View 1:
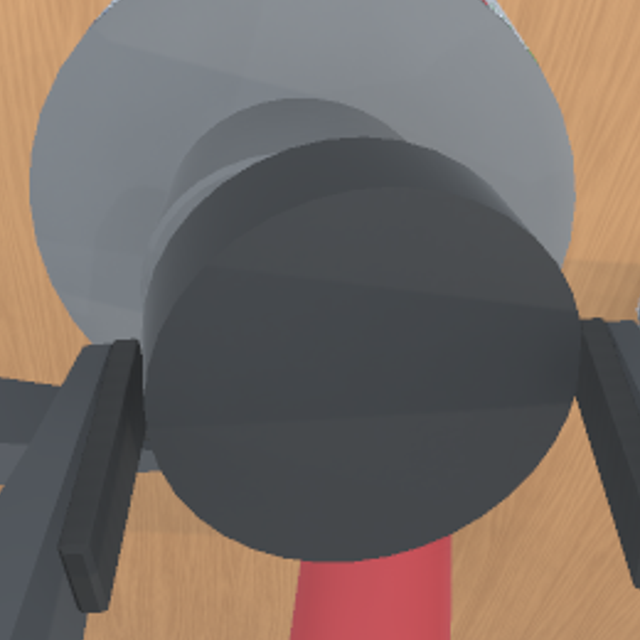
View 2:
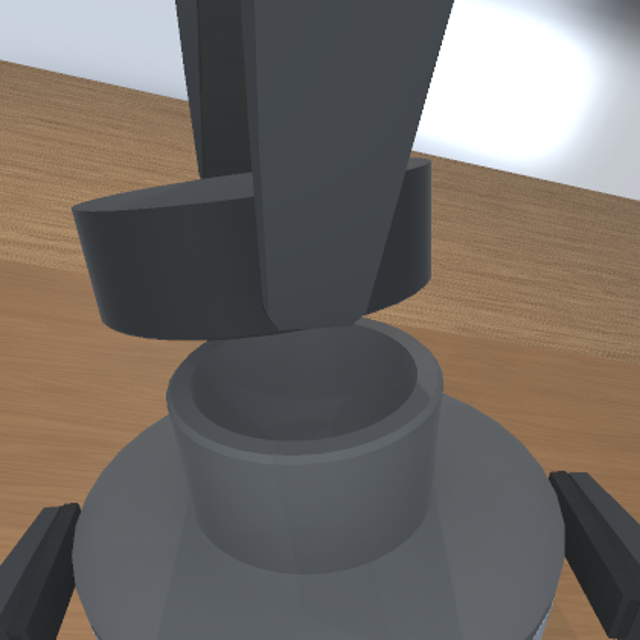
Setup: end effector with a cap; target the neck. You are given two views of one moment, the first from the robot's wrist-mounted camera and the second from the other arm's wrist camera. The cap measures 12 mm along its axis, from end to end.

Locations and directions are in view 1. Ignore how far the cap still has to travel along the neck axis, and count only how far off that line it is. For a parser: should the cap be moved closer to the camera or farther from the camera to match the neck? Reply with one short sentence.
It should be moved farther from the camera.
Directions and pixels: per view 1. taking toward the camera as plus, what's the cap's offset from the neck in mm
+3 mm
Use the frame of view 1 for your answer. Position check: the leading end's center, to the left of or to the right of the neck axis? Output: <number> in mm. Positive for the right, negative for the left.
5
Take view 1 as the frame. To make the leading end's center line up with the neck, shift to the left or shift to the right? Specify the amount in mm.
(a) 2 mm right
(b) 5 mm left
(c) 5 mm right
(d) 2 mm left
b
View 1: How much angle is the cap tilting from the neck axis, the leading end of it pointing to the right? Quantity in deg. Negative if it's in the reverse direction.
-11
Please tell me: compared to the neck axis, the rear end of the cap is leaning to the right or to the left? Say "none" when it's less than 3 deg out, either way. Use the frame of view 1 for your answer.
Right
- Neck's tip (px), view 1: [298, 303]
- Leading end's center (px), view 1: [345, 325]
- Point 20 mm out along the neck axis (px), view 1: [292, 410]
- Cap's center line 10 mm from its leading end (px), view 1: [366, 380]
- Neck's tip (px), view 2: [302, 372]
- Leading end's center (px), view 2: [265, 288]
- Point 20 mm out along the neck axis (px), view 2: [290, 212]
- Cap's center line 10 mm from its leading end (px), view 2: [253, 202]
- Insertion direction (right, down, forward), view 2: [0.08, 0.77, 0.63]
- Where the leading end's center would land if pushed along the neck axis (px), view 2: [272, 357]
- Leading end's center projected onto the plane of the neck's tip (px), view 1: [344, 279]
